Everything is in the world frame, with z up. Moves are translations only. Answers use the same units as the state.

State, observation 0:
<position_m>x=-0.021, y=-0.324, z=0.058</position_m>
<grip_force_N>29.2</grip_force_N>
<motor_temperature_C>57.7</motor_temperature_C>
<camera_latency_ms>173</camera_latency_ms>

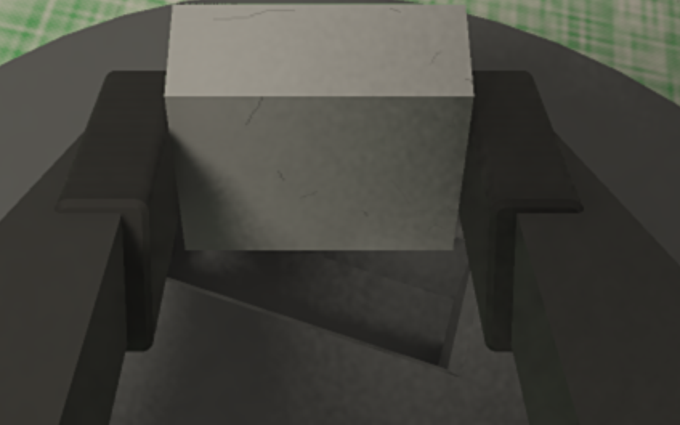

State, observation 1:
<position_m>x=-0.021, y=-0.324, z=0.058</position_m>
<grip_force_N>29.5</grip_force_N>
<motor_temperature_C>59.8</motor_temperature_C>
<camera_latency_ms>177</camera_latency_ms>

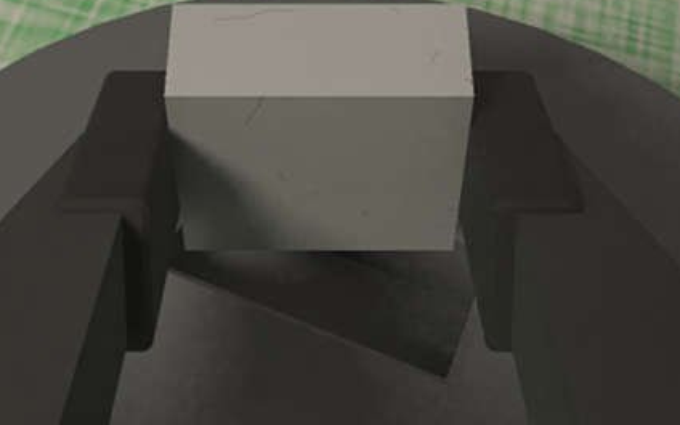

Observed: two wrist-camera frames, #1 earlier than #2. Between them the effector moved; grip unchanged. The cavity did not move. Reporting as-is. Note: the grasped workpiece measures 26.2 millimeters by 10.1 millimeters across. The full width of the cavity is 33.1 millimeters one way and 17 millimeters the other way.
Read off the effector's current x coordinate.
-0.021 m
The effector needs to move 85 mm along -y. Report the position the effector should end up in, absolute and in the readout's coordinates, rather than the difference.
x=-0.021, y=-0.409, z=0.058
